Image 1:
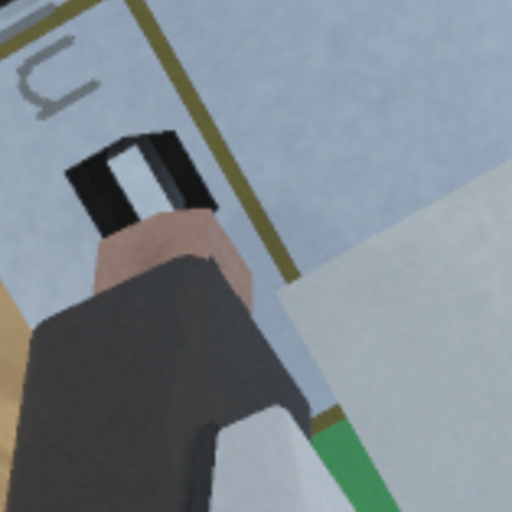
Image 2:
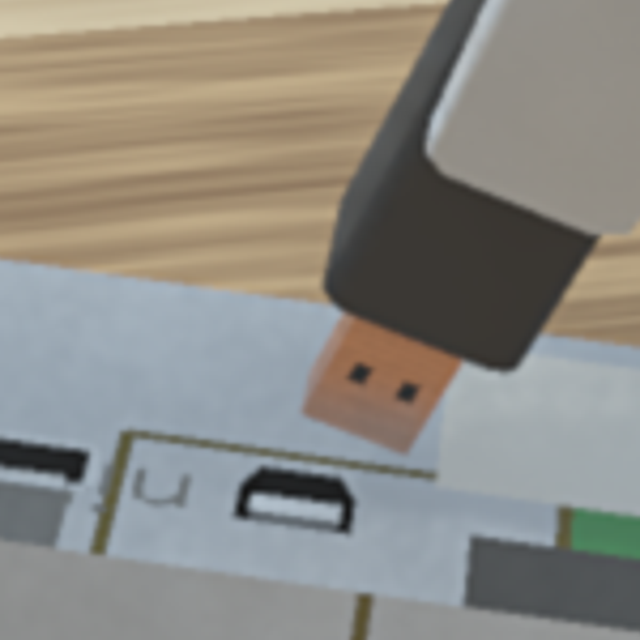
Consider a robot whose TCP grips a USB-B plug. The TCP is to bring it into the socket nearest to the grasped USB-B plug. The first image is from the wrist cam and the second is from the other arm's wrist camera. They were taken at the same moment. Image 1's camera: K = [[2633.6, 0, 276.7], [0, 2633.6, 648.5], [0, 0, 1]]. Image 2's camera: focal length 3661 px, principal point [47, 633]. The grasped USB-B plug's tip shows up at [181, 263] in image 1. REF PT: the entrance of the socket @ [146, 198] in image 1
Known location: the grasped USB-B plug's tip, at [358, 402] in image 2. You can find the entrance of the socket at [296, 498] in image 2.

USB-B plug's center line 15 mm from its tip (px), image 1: [170, 402]
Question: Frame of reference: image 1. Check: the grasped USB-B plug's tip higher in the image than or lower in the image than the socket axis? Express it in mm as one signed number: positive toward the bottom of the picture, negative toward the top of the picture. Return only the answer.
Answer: 2.6
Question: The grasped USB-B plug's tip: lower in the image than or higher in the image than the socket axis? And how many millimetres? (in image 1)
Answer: 2.6 mm lower
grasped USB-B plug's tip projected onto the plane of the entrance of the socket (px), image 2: [344, 500]
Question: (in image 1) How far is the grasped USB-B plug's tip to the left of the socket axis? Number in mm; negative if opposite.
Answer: -2.2
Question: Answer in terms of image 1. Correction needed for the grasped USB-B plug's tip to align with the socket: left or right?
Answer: left
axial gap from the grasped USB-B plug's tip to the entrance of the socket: 8.1 mm
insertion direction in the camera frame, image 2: [-0.08, 0.83, 0.55]
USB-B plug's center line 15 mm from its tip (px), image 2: [444, 255]
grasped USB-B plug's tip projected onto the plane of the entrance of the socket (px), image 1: [180, 237]
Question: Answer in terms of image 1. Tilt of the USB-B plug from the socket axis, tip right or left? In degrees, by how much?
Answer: 3° right
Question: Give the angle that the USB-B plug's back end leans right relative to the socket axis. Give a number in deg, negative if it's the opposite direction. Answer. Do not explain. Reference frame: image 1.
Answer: -3
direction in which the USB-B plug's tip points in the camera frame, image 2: [-0.32, 0.61, 0.72]
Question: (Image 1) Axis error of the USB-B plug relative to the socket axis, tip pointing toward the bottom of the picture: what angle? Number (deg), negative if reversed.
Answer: -21
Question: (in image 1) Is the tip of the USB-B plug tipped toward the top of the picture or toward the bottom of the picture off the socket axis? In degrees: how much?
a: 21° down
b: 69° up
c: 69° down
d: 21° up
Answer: d
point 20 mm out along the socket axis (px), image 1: [144, 260]
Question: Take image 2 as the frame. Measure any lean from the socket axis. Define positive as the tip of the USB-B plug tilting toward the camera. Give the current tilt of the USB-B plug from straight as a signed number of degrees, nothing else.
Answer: -14
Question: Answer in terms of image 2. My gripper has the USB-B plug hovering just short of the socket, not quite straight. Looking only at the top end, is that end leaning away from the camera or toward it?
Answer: Toward the camera.
